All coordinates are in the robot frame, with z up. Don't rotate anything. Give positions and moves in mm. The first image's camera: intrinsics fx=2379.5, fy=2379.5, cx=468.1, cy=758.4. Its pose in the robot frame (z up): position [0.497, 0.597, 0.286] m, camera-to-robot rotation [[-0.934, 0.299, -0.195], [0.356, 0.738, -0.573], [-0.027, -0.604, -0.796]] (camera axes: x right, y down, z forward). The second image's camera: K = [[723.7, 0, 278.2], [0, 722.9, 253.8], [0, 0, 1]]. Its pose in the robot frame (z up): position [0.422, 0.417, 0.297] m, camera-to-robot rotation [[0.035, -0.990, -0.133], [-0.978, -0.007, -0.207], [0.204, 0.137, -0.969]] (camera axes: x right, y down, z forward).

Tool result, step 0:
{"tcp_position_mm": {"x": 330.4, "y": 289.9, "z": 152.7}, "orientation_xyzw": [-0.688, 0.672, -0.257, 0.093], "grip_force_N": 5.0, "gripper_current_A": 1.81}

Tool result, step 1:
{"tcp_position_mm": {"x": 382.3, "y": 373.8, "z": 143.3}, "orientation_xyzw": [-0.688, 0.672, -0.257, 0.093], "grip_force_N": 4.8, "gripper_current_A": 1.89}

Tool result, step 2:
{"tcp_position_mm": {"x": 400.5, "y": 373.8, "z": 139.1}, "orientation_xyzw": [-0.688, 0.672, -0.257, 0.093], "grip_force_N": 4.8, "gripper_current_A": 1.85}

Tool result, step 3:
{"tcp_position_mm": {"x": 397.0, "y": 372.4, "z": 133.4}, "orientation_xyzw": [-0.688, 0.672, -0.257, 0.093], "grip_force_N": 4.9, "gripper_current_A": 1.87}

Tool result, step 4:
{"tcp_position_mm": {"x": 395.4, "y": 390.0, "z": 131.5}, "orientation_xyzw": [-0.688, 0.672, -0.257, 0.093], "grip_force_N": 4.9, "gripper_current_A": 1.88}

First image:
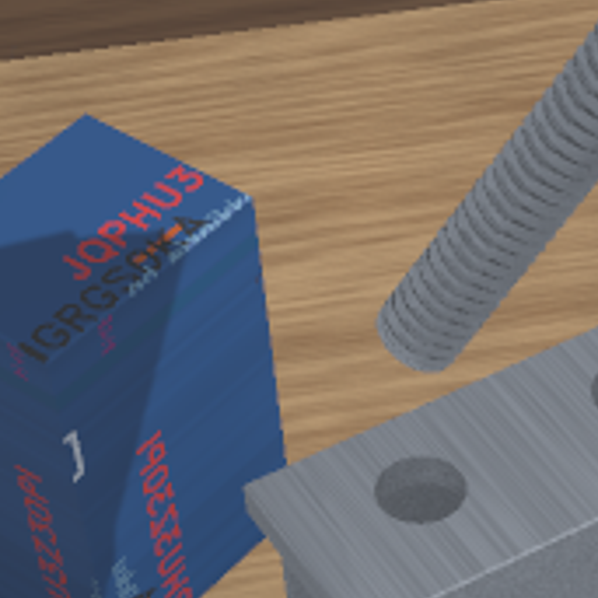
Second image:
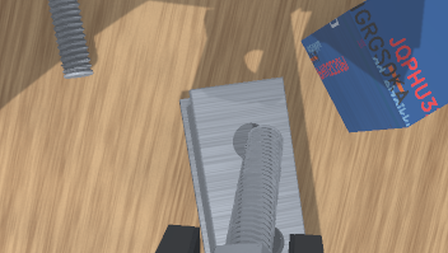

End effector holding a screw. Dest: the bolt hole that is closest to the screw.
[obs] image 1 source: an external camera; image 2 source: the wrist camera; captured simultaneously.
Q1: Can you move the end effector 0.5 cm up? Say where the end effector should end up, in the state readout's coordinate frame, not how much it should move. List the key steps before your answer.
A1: Now at {"x": 395.4, "y": 390.0, "z": 131.5}
Move by {"x": 0.0, "y": 0.0, "z": 5.0}
x: 395.4 + 0.0 = 395.4
y: 390.0 + 0.0 = 390.0
z: 131.5 + 5.0 = 136.5
Answer: {"x": 395.4, "y": 390.0, "z": 136.5}
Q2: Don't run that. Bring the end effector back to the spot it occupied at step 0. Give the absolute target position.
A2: {"x": 330.4, "y": 289.9, "z": 152.7}
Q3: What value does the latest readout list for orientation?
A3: [-0.688, 0.672, -0.257, 0.093]
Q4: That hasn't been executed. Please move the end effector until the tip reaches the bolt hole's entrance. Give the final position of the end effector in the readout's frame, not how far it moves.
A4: {"x": 395.5, "y": 389.6, "z": 102.8}
